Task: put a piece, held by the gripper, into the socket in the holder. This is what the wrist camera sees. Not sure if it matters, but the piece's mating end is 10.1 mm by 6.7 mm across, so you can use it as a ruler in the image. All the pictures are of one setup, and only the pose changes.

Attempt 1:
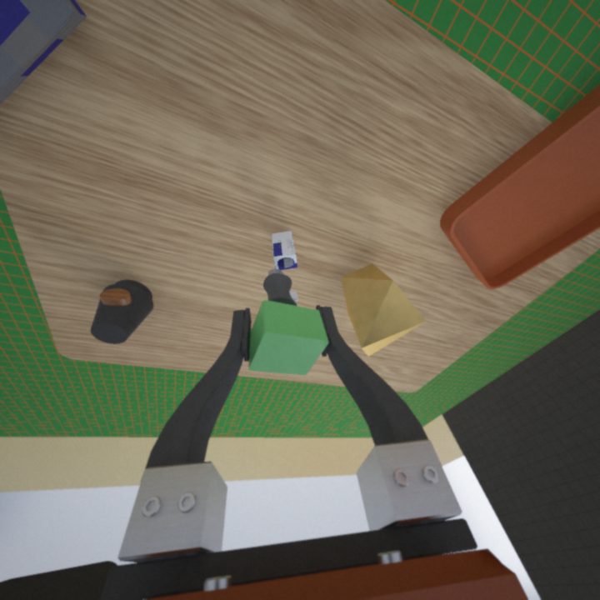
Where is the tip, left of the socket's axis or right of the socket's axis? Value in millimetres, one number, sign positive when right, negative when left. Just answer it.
-6.6

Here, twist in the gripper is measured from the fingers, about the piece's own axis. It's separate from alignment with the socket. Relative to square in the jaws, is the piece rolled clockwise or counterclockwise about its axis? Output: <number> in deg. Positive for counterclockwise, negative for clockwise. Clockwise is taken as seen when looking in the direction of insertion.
-19

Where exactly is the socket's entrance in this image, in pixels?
(285, 262)

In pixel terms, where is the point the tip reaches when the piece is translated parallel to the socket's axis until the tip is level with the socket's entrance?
(275, 270)

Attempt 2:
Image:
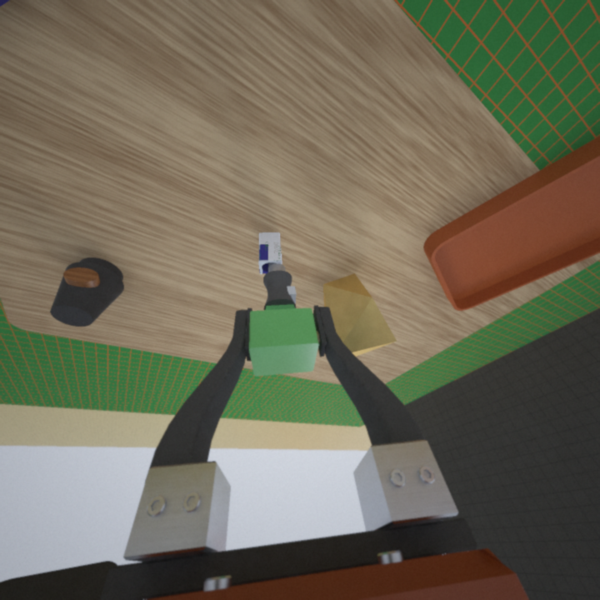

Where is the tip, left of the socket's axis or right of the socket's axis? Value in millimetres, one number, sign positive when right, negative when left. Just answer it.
3.7

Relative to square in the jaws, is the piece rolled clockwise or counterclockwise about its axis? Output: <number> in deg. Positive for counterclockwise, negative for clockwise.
0

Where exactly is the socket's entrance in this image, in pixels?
(270, 267)

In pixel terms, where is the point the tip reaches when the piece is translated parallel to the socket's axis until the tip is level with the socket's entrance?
(276, 267)
